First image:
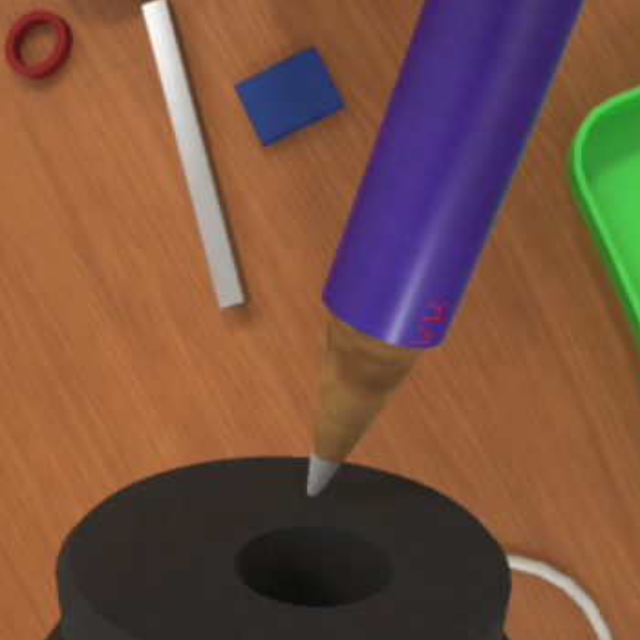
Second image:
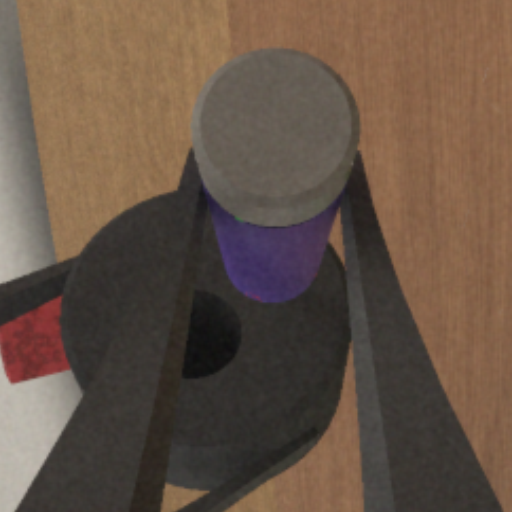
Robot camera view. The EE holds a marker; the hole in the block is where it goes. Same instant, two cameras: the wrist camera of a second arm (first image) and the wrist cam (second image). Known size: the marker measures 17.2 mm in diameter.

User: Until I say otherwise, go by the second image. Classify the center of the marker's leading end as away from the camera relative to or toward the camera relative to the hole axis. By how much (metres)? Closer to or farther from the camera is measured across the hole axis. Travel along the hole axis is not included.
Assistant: Away, 0.0109 m

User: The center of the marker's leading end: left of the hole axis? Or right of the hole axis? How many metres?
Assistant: Right, 0.0171 m

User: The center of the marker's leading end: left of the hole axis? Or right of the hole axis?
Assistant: Right

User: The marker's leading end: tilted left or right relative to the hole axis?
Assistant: Right

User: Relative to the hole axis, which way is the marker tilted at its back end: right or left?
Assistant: Left

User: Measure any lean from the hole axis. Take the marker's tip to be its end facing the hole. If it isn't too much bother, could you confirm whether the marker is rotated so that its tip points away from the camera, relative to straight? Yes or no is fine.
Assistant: Yes
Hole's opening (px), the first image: [313, 563]
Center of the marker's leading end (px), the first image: [312, 492]
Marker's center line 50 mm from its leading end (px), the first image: [435, 180]
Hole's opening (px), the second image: [191, 333]
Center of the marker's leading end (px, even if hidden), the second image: [271, 280]
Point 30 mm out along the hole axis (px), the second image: [180, 263]
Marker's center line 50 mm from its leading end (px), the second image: [272, 235]
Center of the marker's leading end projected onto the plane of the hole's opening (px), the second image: [271, 281]
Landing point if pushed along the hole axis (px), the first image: [312, 495]

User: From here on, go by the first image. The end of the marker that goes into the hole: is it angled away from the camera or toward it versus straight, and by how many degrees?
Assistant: Away from the camera, 12°

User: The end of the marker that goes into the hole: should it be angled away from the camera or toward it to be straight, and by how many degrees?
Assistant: Toward the camera, 12°
